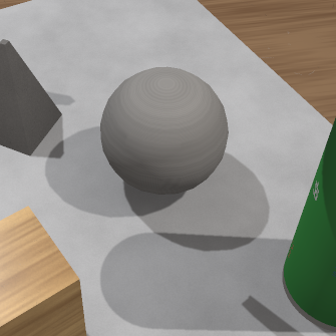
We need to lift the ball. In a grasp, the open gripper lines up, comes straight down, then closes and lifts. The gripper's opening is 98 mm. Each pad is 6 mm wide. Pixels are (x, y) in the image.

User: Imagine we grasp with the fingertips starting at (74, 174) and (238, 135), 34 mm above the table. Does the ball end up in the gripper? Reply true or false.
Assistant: true
